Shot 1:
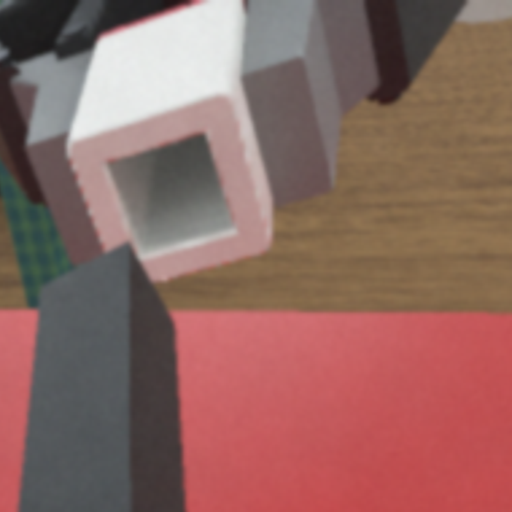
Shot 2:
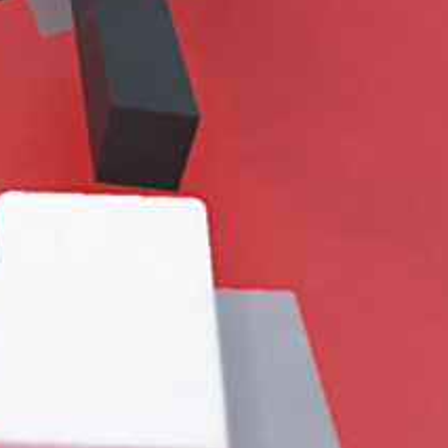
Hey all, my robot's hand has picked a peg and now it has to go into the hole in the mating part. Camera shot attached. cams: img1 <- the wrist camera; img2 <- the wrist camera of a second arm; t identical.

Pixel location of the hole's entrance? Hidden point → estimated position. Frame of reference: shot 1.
(170, 198)

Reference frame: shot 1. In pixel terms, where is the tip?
(108, 305)

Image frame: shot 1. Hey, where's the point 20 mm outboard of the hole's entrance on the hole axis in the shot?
(161, 263)

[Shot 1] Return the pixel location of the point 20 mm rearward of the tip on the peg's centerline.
(107, 381)

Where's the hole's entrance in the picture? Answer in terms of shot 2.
(98, 275)

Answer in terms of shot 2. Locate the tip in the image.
(146, 150)

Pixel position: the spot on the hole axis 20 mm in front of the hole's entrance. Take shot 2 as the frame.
(101, 189)

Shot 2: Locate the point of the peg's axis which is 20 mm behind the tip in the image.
(132, 85)

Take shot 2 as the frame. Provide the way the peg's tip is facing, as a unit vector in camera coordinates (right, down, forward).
[0.06, 0.71, -0.70]

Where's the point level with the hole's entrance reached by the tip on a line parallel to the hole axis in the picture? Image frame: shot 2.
(148, 272)

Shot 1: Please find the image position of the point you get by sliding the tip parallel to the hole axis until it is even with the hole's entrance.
(128, 205)

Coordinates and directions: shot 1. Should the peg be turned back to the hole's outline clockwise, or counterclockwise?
clockwise

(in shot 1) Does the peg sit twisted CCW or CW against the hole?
It sits twisted 9.4° CCW.

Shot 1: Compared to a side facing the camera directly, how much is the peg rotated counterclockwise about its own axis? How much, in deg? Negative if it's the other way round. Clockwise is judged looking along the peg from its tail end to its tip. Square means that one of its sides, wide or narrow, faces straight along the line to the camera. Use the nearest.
30.0

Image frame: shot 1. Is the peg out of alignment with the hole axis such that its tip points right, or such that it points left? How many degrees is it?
5.1° left

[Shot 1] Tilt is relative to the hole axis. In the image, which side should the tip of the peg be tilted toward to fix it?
Right

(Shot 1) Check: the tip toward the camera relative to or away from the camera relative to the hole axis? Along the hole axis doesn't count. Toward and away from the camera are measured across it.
away

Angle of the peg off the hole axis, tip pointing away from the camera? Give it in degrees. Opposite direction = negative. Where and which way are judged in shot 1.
3.2

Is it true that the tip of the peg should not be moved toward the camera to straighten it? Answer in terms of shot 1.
No
